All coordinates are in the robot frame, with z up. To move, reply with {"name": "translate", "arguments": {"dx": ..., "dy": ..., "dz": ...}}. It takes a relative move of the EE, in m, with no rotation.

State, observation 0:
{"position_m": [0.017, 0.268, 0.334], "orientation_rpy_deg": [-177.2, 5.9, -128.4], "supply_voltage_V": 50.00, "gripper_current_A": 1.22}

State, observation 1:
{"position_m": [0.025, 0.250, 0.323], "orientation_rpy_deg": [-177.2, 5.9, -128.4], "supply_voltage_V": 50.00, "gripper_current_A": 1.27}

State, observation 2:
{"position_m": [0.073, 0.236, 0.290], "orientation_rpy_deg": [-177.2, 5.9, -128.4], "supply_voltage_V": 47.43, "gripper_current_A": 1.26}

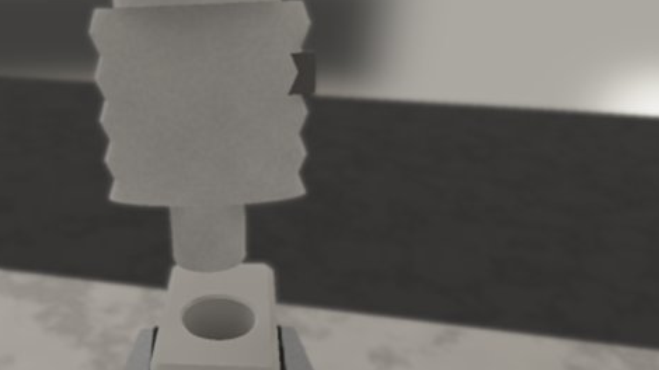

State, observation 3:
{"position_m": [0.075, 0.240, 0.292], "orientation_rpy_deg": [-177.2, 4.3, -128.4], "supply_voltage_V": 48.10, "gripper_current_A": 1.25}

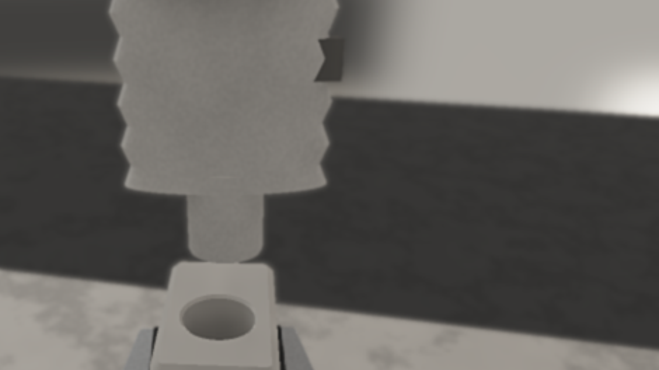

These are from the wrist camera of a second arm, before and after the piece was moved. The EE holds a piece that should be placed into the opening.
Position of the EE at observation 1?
[0.025, 0.250, 0.323]
